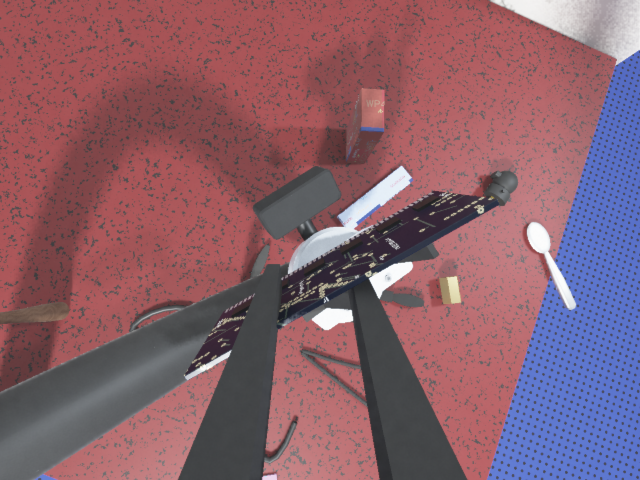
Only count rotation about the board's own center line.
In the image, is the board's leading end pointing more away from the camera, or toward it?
Away
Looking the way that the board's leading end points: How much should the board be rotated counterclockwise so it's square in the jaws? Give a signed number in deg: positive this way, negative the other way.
-29
